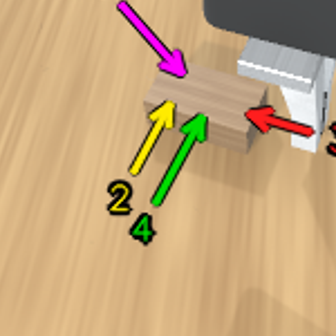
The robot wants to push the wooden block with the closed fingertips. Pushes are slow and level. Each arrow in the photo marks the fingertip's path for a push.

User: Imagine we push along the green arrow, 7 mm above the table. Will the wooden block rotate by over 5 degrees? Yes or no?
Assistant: No
